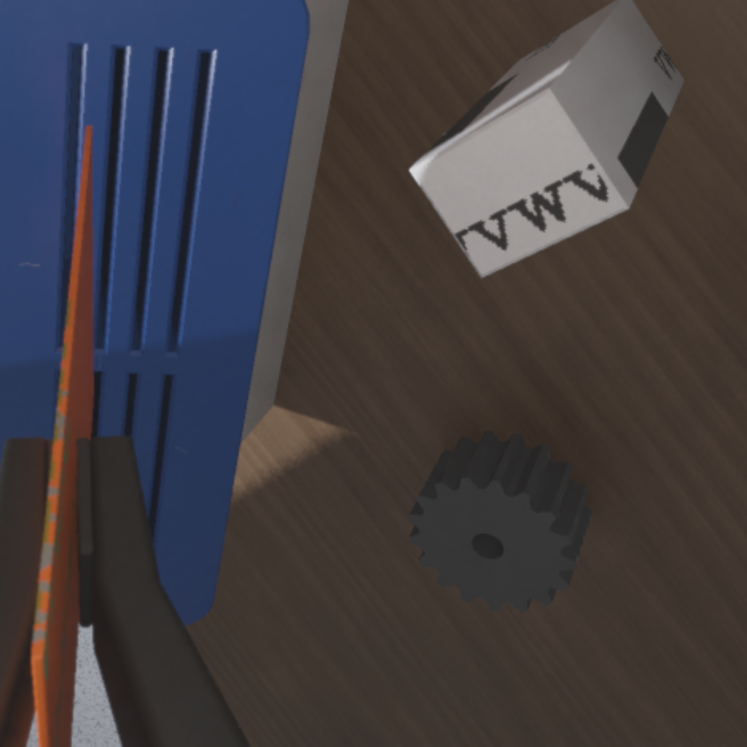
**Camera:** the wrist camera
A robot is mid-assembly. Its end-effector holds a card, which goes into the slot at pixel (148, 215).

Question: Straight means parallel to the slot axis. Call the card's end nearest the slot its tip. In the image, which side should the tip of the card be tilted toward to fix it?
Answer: Left
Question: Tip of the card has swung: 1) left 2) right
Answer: 2
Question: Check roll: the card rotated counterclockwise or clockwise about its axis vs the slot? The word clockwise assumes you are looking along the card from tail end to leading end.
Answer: Counterclockwise
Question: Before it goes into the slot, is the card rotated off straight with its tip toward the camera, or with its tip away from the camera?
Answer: It's rotated with its tip toward the camera.
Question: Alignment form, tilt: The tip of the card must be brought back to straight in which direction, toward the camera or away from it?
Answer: The tip must be brought back 8° away from the camera.
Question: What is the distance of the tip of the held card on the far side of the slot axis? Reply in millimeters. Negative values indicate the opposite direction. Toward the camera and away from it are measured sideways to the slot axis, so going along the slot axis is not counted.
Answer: +6.2
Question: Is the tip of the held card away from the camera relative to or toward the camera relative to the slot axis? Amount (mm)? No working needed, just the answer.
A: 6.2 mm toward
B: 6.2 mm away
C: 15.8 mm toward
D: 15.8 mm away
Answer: B
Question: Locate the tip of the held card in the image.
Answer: (90, 273)
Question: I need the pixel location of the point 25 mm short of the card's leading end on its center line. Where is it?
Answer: (82, 378)
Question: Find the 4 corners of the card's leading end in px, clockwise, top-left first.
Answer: (86, 133), (92, 133), (93, 388), (88, 387)
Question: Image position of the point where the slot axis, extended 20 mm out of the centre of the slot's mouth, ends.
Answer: (155, 273)
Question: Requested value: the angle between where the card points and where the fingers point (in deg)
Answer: 9 deg
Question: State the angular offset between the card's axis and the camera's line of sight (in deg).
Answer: 37 deg
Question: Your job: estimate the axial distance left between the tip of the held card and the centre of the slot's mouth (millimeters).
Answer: 7.6 mm
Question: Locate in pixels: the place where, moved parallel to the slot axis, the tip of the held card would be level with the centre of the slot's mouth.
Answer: (90, 251)
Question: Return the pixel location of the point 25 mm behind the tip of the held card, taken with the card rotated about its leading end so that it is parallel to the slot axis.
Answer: (90, 359)
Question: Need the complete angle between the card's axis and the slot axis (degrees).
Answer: 8 deg
